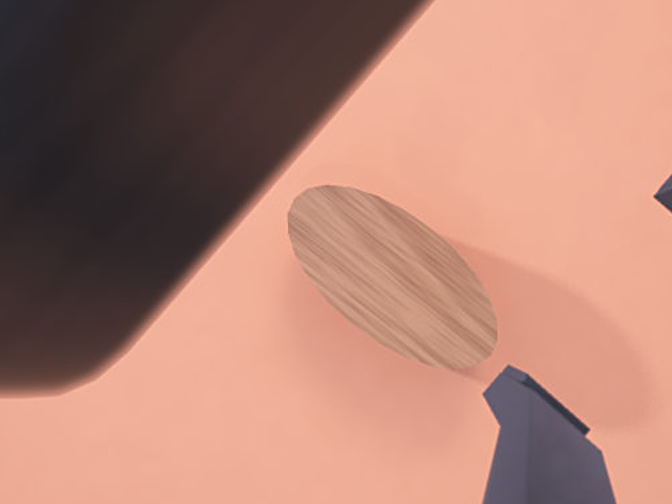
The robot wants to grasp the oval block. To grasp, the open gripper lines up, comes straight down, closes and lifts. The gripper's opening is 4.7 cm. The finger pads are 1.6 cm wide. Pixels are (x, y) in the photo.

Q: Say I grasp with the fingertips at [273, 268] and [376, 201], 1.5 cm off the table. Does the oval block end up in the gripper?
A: No.
